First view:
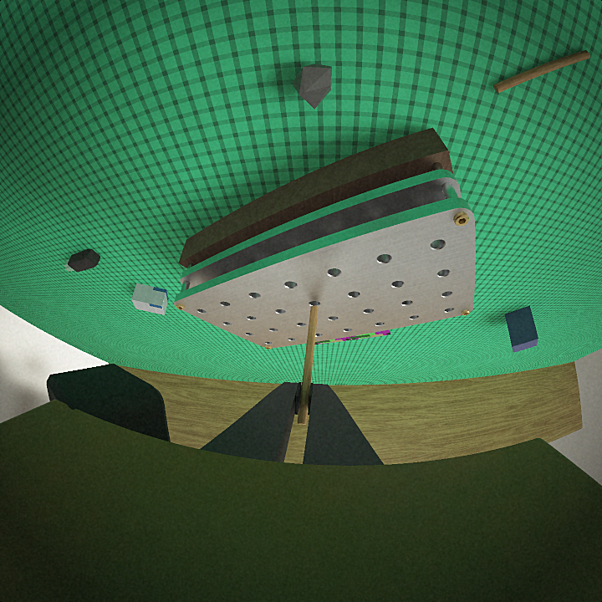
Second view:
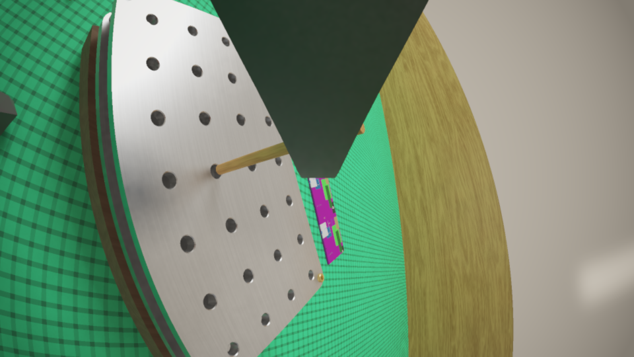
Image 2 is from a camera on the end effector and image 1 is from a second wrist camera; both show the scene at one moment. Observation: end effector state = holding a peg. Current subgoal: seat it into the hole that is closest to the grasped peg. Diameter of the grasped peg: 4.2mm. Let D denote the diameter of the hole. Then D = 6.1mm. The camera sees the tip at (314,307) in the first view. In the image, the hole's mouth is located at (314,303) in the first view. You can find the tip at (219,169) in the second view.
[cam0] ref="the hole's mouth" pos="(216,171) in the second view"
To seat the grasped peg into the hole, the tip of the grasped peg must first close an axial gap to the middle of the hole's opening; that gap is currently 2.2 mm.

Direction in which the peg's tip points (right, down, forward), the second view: [-0.84, 0.16, 0.51]
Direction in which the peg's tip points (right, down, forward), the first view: [0.12, -0.86, 0.49]
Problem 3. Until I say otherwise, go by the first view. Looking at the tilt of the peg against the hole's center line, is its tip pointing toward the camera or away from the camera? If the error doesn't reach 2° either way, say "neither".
Away
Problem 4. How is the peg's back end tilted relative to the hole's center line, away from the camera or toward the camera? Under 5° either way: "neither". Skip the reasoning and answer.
neither
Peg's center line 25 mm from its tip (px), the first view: (310,350)
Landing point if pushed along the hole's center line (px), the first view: (314,303)
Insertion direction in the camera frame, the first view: [0.04, -0.89, 0.45]
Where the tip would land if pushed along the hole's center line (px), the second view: (216,170)
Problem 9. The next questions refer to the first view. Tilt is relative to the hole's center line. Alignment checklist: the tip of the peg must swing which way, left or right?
left
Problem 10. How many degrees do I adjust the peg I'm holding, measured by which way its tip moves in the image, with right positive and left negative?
-4.1°
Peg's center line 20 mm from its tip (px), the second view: (251,158)
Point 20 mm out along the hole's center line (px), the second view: (250,158)
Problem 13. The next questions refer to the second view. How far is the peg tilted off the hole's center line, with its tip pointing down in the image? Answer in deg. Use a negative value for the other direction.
-1.2
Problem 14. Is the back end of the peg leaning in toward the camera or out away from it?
toward
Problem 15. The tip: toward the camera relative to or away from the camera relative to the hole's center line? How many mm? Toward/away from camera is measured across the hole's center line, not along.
0.0 mm
